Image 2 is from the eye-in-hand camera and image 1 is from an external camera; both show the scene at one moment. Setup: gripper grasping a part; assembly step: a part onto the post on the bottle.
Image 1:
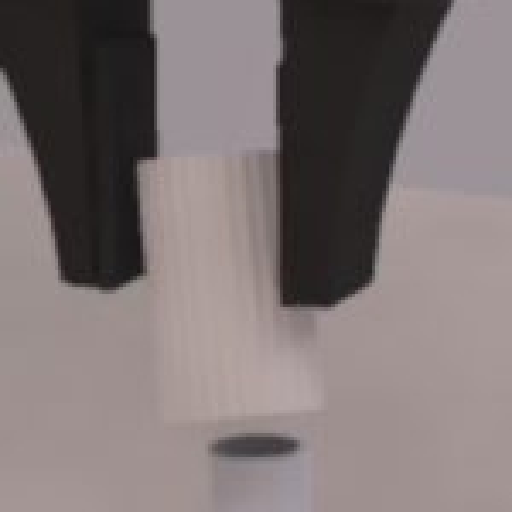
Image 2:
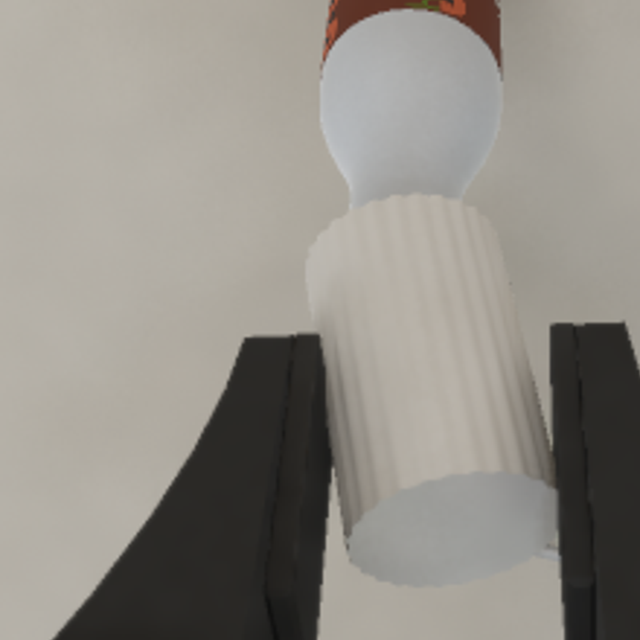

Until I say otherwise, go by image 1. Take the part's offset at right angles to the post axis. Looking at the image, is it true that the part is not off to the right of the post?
Yes

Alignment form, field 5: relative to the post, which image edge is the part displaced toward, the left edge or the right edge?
Left edge

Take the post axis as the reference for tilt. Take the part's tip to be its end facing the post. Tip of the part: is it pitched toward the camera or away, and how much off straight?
Toward, 14°

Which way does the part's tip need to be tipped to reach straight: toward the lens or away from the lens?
Away from the lens, by 14°.

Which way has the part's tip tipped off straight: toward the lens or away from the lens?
Toward the lens, by 14°.

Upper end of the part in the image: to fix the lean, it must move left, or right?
right

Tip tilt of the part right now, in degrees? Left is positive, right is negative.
-5°

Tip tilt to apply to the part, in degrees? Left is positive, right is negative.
+5°

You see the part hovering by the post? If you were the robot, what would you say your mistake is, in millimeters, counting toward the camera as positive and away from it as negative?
+3 mm

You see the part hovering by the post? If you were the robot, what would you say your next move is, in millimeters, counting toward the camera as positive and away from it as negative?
-3 mm

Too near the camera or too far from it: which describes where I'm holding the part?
Too near the camera.
